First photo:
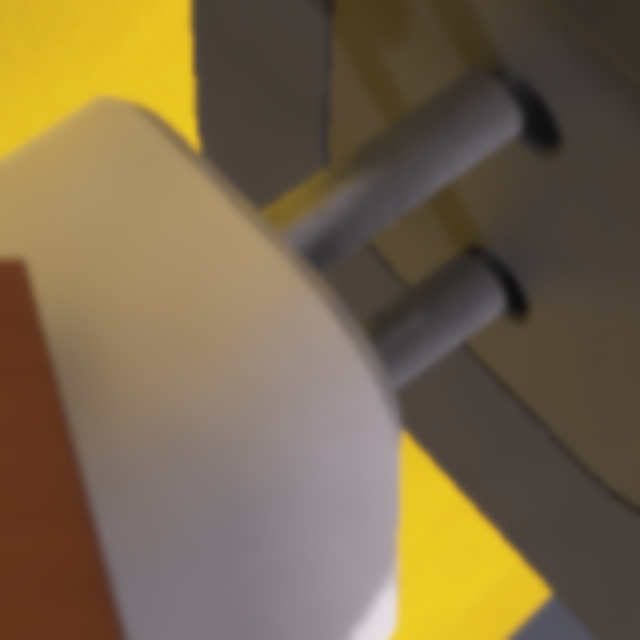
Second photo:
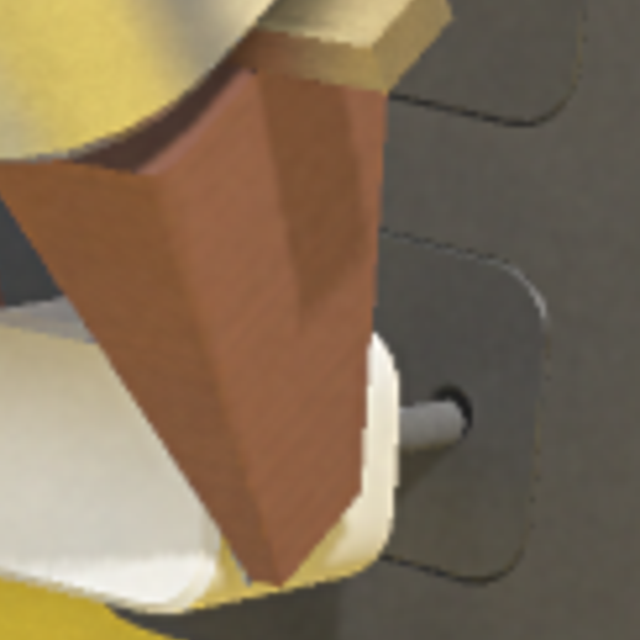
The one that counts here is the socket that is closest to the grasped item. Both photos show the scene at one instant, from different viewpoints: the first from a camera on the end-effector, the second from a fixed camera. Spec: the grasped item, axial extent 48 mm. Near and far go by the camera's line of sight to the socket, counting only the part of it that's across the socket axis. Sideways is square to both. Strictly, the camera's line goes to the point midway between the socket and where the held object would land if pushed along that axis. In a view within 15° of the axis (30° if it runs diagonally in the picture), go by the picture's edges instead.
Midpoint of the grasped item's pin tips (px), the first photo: x=492, y=192
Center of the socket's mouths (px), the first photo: x=509, y=203
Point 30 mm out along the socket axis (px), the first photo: x=106, y=493
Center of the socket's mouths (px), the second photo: x=373, y=392
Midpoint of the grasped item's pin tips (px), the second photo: x=372, y=405
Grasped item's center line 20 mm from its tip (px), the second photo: x=249, y=428
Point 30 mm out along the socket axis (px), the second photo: x=186, y=427
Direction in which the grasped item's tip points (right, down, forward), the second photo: [0.72, -0.09, 0.69]
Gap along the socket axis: 0.2 mm
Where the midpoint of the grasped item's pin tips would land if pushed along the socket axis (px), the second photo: x=373, y=405
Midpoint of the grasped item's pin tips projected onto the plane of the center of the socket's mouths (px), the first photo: x=494, y=190

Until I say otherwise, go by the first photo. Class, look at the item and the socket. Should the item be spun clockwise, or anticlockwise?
clockwise

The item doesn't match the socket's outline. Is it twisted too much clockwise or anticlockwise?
anticlockwise

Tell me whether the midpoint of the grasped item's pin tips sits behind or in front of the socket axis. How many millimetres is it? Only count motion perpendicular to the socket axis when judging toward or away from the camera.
Behind, 0.6 mm

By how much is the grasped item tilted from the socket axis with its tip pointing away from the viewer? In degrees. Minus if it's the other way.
0

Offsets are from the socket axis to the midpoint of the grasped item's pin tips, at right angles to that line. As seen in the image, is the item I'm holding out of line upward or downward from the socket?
upward

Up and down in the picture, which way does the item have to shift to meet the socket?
Down

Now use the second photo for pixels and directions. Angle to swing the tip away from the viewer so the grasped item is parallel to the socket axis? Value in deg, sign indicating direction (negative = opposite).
0
